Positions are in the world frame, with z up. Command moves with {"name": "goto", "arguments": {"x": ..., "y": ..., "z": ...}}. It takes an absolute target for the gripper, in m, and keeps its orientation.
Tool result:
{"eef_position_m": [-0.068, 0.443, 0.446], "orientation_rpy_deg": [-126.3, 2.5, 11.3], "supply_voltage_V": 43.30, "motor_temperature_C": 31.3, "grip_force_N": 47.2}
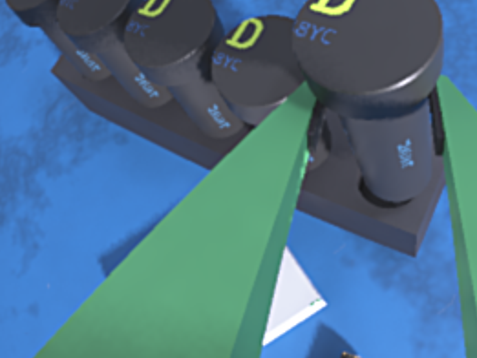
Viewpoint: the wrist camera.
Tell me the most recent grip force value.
47.2 N

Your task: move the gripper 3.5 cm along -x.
{"name": "goto", "arguments": {"x": -0.103, "y": 0.443, "z": 0.446}}
